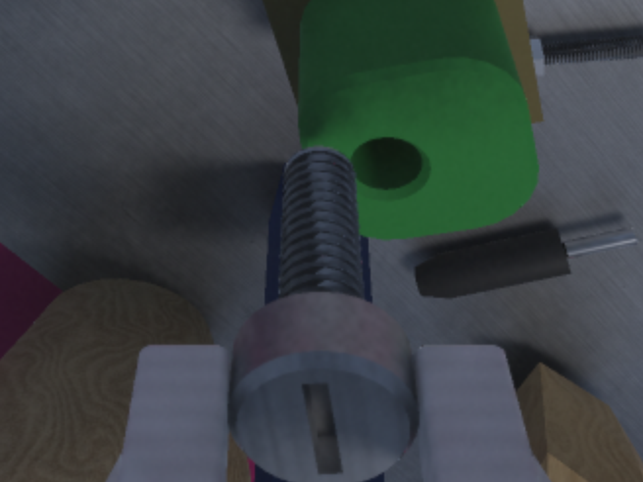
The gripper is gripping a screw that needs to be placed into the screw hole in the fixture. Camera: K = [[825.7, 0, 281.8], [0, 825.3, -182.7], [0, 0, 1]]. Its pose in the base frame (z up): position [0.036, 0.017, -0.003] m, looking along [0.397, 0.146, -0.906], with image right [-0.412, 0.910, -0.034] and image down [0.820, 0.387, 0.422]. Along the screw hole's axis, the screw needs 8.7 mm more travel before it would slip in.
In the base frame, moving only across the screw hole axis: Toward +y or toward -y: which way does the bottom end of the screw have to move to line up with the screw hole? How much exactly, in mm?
+y, 13 mm

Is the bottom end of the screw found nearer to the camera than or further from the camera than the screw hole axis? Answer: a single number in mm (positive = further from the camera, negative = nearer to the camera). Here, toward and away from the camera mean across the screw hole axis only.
-9

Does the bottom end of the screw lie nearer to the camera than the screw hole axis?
yes

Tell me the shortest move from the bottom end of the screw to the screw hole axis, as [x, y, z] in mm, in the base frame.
[3.7, 13.0, 0.0]

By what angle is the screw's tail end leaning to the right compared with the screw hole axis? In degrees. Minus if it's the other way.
0

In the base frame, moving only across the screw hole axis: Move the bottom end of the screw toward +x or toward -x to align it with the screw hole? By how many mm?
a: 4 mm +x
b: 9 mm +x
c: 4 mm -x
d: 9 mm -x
a

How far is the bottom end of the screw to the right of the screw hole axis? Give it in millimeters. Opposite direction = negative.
-10

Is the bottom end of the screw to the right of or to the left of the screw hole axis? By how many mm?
left, 10 mm

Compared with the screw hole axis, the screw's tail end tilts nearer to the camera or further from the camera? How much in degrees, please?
nearer, 5 degrees

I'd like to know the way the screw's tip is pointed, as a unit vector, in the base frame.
[0.08, 0.03, -1.00]

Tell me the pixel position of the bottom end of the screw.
(319, 172)

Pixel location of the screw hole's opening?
(386, 169)

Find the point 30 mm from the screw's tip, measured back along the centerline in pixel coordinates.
(322, 394)

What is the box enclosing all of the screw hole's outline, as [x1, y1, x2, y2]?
[350, 143, 423, 195]

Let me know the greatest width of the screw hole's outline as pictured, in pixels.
73 px

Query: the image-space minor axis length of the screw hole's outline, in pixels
53 px

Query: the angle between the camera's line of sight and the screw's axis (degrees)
44 degrees

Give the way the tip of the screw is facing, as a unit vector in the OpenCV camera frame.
[0.03, -0.35, 0.94]

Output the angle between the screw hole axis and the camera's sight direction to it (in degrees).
48 degrees

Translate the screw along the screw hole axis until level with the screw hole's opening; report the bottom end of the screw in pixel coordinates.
(319, 124)

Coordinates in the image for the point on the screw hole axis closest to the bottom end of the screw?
(391, 220)
